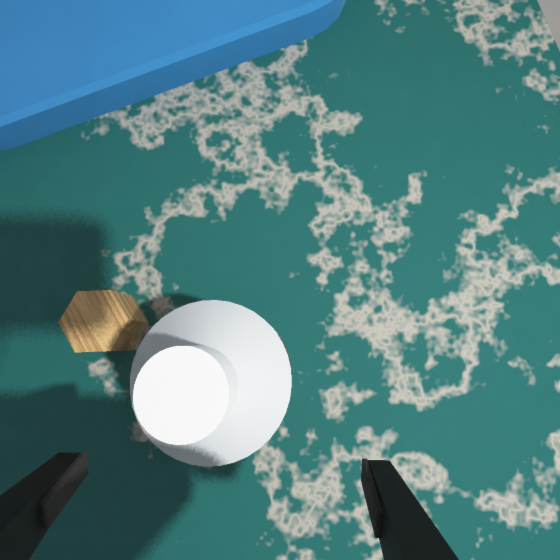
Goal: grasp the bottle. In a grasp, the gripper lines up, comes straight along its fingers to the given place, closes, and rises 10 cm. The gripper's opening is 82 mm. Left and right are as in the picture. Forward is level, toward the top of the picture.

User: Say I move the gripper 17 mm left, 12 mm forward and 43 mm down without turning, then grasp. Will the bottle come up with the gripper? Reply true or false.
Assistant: true
